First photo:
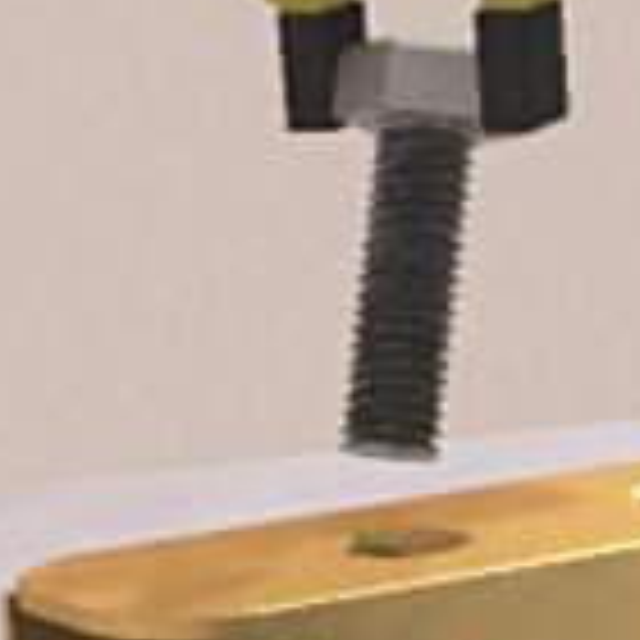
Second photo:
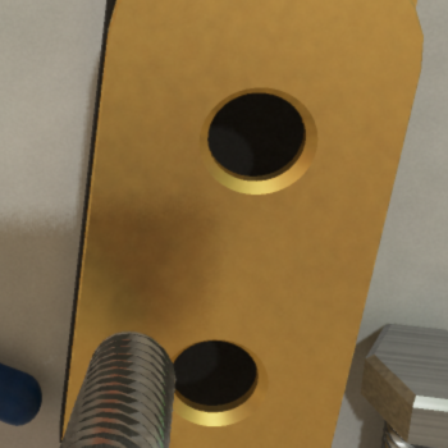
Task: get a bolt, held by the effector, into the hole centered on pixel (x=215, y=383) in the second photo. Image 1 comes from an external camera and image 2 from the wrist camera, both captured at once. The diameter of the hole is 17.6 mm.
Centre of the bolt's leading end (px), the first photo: (388, 455)
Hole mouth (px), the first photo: (401, 542)
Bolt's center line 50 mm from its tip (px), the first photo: (427, 126)
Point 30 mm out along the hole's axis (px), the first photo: (393, 339)
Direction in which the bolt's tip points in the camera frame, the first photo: [-0.11, 0.99, 0.02]
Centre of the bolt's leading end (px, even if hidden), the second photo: (132, 372)
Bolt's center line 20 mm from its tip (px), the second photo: (117, 437)
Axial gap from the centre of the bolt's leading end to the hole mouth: 9.4 mm
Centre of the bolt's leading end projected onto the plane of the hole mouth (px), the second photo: (131, 334)
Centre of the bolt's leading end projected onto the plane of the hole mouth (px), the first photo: (391, 517)
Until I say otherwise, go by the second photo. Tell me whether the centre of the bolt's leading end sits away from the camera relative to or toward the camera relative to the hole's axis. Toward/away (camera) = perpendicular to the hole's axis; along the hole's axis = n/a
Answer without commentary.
Toward
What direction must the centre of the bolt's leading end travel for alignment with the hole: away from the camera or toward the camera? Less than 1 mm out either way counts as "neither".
Away
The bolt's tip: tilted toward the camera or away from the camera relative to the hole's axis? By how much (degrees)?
Away, 17.5°
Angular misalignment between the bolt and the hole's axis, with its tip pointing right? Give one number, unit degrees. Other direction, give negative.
5.3
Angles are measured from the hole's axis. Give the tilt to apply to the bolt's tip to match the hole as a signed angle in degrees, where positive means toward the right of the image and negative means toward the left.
-5.3°
